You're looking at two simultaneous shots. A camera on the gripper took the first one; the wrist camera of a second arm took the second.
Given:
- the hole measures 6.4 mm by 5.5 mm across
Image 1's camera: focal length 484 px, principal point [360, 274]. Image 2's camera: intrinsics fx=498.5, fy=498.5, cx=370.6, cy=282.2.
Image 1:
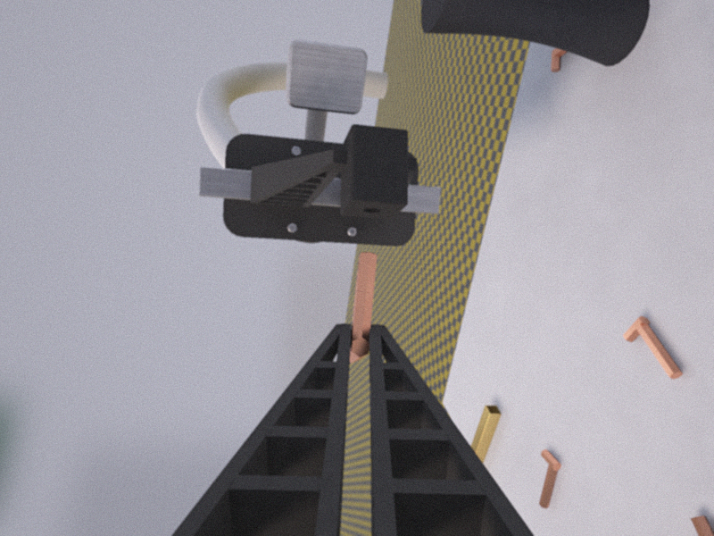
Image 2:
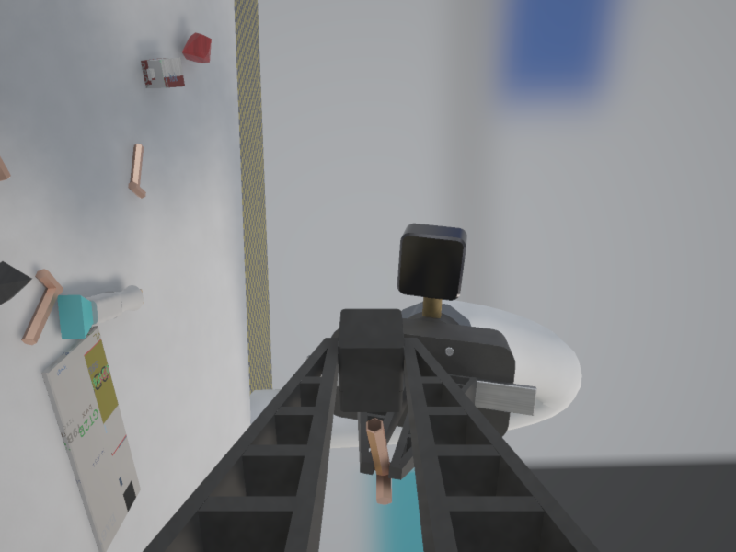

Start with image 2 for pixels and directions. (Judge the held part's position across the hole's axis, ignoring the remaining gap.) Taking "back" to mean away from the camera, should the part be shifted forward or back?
back
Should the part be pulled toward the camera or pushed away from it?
pushed
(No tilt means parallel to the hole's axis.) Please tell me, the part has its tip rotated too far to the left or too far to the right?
Too far to the left.
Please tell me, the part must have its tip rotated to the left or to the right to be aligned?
To the right.
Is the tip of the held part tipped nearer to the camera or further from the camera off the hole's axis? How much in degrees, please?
nearer, 10°
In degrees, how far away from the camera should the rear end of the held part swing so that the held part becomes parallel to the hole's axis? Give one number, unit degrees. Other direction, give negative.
-10
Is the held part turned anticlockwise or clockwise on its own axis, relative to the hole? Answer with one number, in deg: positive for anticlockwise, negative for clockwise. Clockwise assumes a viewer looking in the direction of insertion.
+1
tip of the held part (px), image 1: [368, 254]
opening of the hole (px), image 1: [372, 210]
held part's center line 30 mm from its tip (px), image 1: [358, 348]
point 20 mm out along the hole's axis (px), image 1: [371, 272]
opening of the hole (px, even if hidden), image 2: [371, 390]
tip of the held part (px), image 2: [374, 425]
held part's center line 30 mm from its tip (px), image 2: [383, 471]
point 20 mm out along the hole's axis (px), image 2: [371, 436]
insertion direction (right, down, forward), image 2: [0.00, -0.86, -0.51]
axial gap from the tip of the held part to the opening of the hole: 14 mm
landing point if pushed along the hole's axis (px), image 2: [374, 392]
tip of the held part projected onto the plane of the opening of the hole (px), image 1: [368, 210]
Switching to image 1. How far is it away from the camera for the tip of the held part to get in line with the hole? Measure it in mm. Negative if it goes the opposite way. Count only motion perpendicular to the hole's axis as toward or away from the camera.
0
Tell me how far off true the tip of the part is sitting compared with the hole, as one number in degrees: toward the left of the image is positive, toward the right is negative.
-4°
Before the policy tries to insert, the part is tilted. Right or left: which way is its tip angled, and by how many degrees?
Right, 4 degrees
